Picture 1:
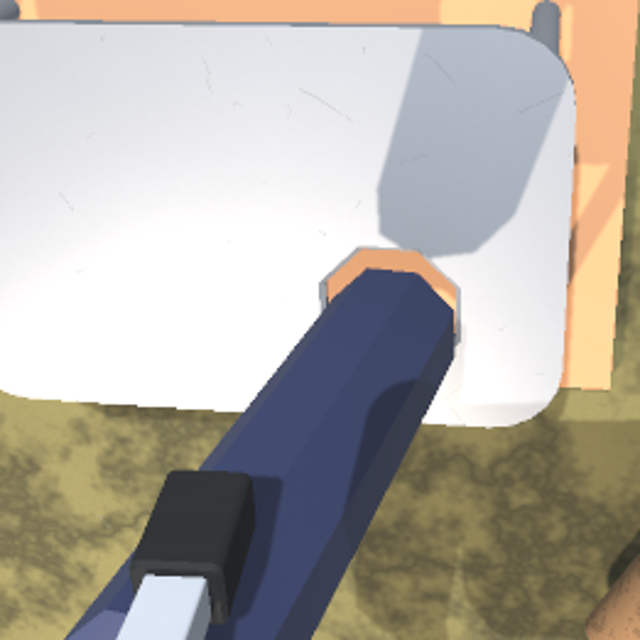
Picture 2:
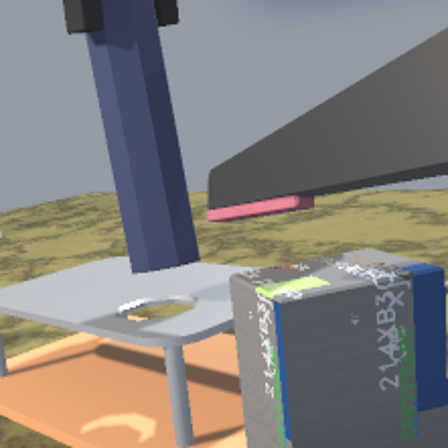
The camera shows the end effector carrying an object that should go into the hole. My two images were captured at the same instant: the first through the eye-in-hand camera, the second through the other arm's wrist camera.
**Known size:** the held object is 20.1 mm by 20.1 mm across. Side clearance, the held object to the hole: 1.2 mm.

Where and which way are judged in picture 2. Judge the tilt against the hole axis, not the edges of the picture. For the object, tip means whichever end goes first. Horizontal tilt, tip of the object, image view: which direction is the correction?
Left

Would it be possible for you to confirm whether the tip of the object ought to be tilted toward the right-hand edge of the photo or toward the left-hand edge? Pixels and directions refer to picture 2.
It ought to be tilted toward the left-hand edge.

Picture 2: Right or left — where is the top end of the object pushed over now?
It is pushed over to the left.

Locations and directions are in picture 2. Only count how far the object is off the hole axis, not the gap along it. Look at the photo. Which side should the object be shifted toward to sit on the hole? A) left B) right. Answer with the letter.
A

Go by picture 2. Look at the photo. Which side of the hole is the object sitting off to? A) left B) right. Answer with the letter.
B

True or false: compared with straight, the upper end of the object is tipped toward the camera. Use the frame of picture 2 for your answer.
False

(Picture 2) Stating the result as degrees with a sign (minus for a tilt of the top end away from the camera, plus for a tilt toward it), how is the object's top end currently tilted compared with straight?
-8°

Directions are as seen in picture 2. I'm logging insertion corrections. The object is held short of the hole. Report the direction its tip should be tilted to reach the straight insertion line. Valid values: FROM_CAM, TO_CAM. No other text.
FROM_CAM
